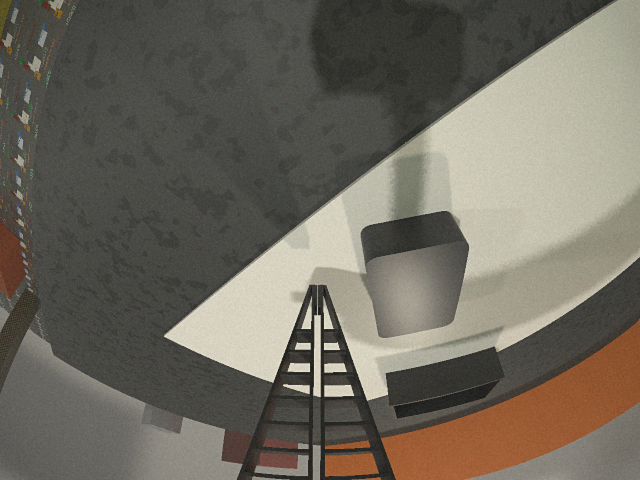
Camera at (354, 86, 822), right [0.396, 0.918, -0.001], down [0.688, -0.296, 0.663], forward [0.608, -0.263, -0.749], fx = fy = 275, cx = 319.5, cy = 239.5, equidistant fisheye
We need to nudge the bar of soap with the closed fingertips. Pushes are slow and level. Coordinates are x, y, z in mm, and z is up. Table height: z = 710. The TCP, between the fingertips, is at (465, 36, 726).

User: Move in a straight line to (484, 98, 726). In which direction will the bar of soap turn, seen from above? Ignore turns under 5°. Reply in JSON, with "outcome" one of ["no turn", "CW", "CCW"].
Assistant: {"outcome": "CW"}

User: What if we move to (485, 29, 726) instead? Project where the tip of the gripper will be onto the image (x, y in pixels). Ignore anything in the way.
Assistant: (320, 310)
